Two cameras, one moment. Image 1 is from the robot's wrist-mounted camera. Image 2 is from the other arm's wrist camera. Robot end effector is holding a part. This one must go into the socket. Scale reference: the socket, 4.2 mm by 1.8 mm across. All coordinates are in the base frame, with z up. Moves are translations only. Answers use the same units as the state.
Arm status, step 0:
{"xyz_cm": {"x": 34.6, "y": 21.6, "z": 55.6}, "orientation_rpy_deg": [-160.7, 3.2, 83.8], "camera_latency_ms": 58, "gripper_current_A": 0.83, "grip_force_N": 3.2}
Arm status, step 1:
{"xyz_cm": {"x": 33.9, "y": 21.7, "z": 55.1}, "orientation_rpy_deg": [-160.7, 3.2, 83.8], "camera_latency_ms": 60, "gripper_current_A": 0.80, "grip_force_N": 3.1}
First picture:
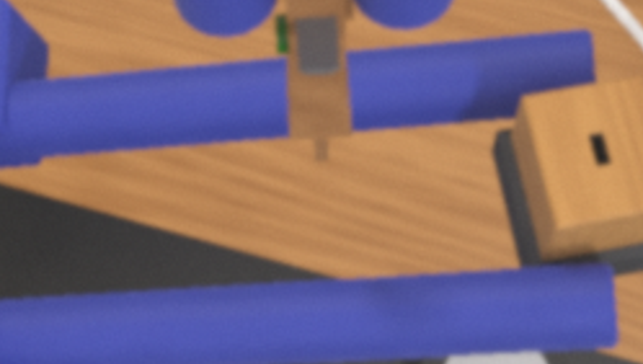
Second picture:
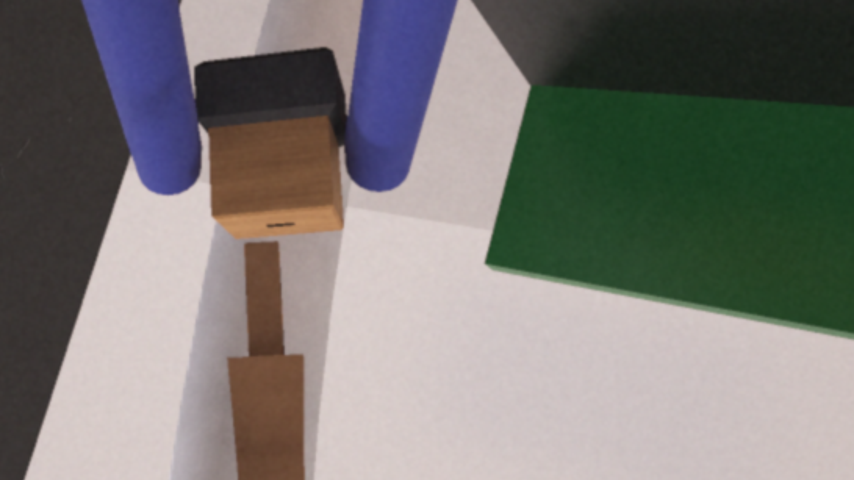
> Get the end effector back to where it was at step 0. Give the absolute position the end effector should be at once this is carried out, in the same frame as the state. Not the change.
{"x": 34.6, "y": 21.6, "z": 55.6}
